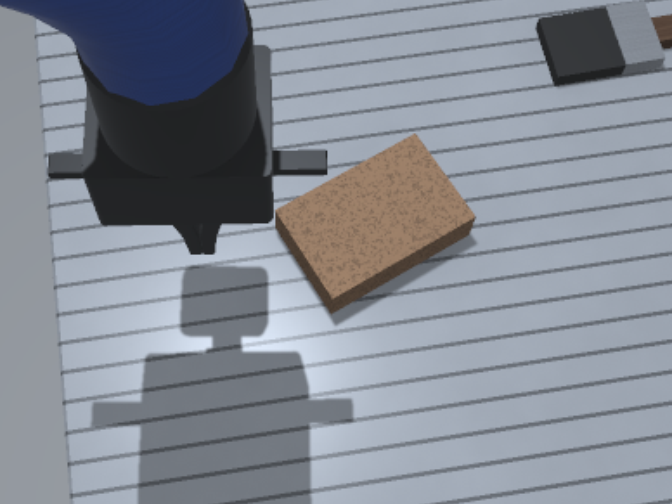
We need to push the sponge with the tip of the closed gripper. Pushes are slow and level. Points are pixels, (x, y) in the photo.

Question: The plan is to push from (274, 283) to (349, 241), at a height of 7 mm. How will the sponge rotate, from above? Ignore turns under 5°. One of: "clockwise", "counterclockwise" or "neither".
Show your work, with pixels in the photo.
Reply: In the photo, it goes mostly right.
The center of mass is at (373, 222).
The push's line passes through the center of mass.
Pushing right, through the center of mass, slides it with almost no turn.
Answer: neither
